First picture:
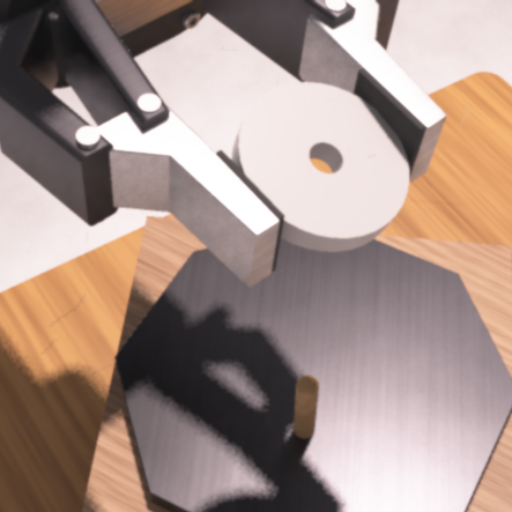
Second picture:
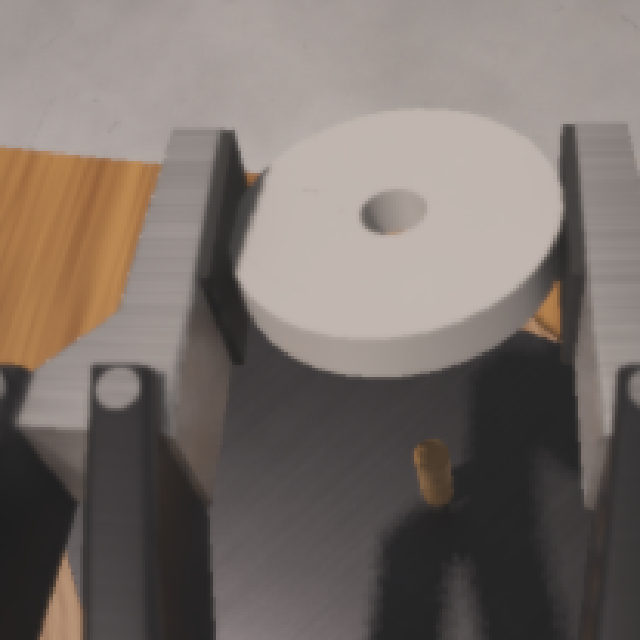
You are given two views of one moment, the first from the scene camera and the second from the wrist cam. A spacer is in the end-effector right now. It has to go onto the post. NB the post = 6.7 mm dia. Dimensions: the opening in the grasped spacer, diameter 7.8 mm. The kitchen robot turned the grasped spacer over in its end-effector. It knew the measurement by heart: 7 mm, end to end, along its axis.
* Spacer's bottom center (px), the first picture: (316, 174)
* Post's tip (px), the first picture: (307, 383)
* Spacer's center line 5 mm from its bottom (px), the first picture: (323, 161)
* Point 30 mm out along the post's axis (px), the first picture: (312, 323)
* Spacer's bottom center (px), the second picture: (401, 252)
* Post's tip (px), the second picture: (431, 453)
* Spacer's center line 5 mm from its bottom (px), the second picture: (395, 221)
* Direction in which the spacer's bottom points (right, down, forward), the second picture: [0.11, 0.78, 0.62]
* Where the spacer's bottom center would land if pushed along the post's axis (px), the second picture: (434, 462)
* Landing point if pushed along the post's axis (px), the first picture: (302, 380)
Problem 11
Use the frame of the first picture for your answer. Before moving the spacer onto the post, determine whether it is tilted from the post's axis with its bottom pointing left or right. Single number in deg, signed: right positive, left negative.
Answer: -17
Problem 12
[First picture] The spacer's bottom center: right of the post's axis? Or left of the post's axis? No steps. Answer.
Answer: Left
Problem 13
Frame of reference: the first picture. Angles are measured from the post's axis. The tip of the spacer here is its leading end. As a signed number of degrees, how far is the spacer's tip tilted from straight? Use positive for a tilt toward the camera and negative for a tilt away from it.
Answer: -9°
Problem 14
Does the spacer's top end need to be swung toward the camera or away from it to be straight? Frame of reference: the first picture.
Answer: The top end needs to be swung away from the camera.
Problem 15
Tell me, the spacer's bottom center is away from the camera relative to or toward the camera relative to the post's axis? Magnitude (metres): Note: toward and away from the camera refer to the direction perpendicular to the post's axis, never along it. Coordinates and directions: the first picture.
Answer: Away, 0.001 m
